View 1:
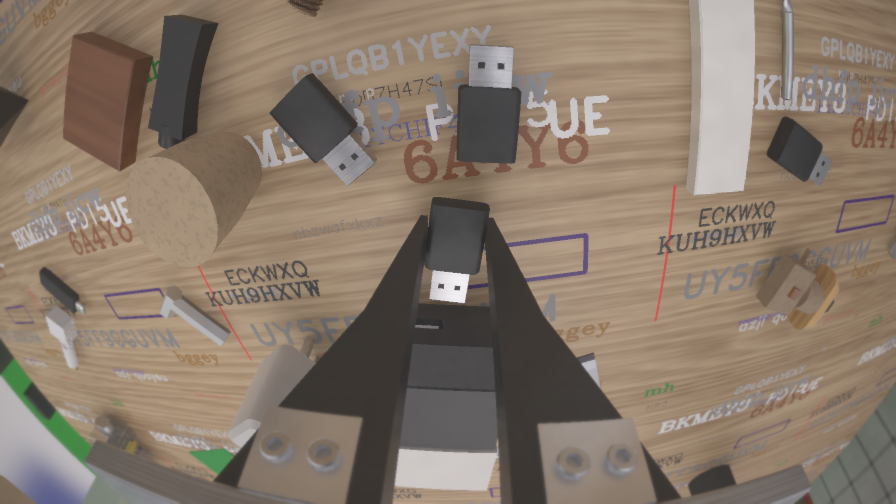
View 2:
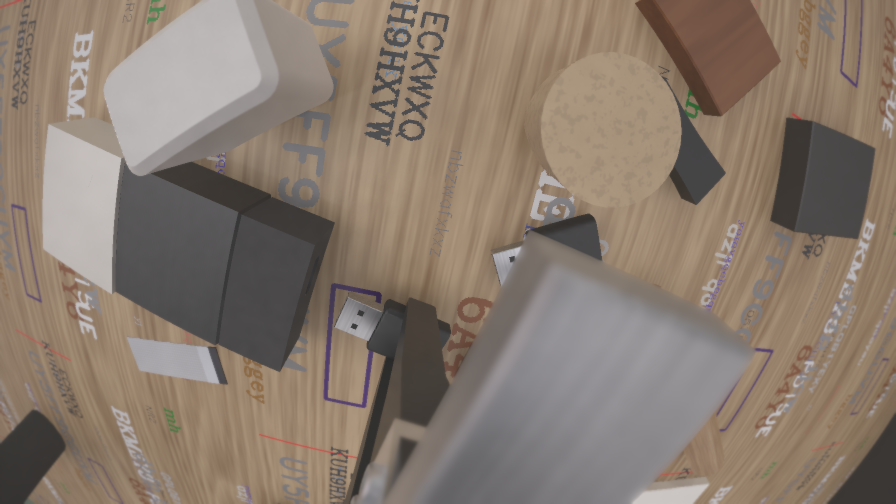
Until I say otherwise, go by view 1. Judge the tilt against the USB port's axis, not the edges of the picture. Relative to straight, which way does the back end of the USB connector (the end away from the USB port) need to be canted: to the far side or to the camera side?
Camera side
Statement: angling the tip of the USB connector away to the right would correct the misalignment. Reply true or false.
true
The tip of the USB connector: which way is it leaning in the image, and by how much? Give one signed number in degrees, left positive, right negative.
4.9°
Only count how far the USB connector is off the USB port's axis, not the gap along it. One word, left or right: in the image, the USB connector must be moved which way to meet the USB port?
left
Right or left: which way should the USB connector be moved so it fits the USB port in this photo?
left
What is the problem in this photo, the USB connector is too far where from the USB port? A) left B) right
B
